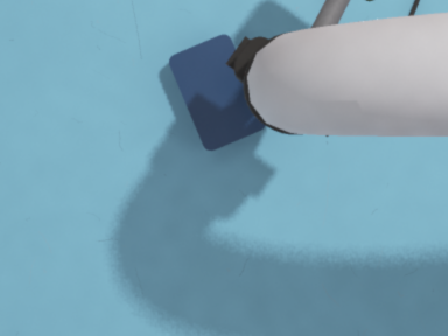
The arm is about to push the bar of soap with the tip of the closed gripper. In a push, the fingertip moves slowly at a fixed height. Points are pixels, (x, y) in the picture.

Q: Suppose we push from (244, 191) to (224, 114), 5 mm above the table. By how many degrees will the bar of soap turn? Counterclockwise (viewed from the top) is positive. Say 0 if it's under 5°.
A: 0

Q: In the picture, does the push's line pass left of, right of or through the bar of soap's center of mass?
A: Through it

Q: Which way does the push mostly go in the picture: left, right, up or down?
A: up
